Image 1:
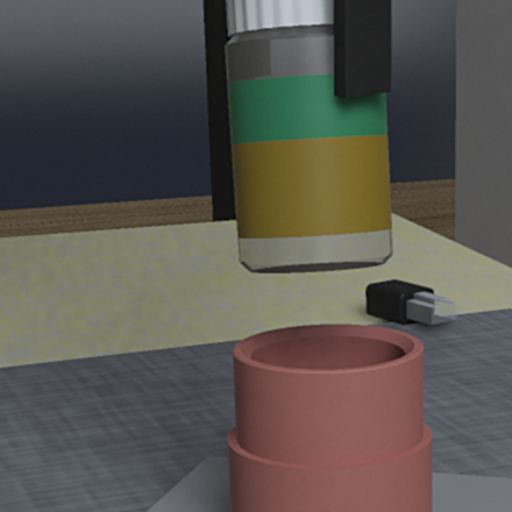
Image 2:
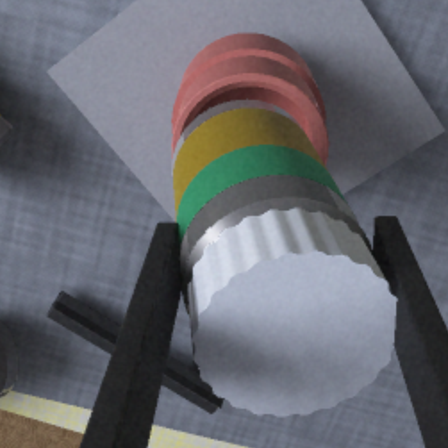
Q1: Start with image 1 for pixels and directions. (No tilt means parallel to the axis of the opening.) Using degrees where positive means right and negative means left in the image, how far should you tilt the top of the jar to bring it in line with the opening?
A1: 2°
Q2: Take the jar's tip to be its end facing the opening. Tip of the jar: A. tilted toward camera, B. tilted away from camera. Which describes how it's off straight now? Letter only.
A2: A
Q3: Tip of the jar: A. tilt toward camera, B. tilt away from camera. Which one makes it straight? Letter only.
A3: B
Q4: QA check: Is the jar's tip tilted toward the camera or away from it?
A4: The tip is tilted 8° toward the camera.
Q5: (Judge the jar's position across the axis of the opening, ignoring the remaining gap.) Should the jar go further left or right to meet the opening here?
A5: right
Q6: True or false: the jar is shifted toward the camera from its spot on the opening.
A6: True
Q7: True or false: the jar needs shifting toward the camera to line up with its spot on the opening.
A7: False
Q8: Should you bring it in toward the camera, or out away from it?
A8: Out away from it
